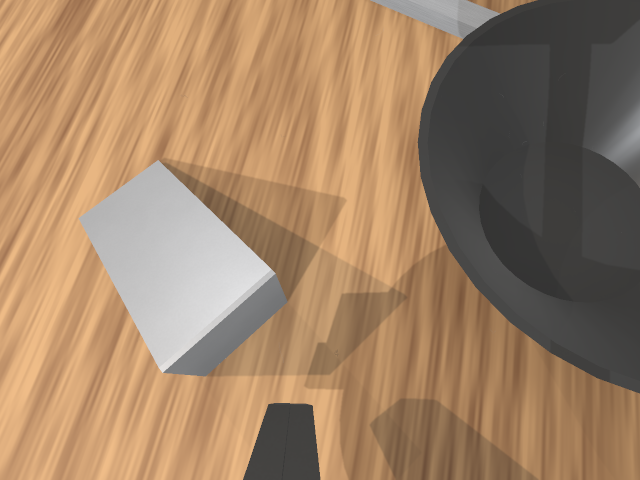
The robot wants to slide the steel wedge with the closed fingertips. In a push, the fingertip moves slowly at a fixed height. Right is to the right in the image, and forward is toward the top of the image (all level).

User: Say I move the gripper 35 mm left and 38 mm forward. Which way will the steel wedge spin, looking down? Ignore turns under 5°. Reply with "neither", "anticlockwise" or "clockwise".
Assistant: neither
